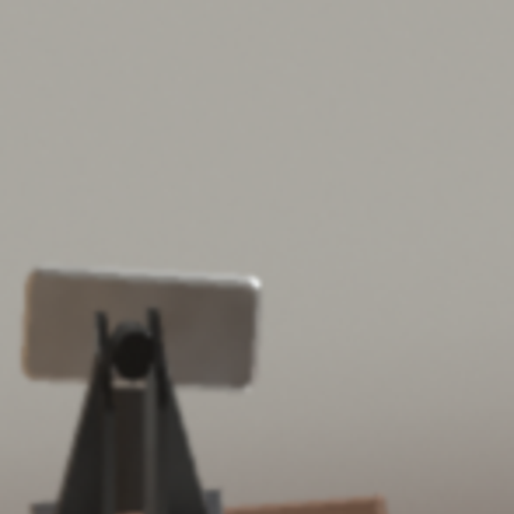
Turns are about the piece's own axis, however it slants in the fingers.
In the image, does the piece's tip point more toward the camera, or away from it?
Toward

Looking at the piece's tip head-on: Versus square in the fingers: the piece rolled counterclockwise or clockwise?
Clockwise

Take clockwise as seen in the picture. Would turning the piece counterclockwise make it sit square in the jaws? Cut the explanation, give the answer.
Yes

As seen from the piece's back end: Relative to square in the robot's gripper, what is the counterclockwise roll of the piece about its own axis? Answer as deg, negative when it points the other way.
17.4
